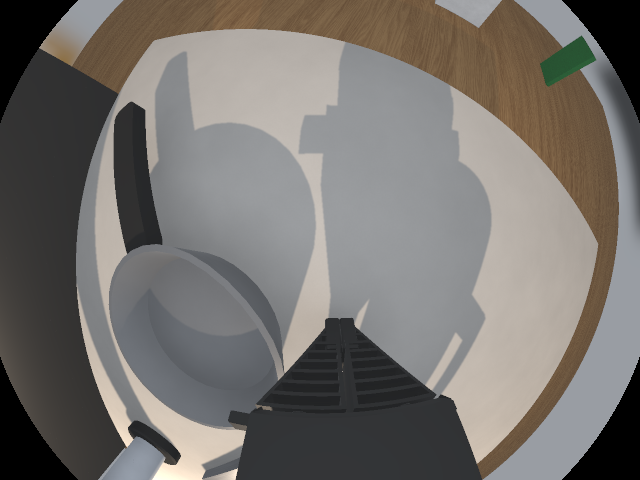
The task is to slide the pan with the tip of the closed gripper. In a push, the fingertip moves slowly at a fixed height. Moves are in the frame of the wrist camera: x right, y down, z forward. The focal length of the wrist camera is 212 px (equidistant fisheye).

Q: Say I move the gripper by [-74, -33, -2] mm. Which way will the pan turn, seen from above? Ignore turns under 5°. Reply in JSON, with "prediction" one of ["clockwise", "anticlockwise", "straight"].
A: {"prediction": "anticlockwise"}

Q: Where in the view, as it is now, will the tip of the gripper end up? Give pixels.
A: [214, 272]
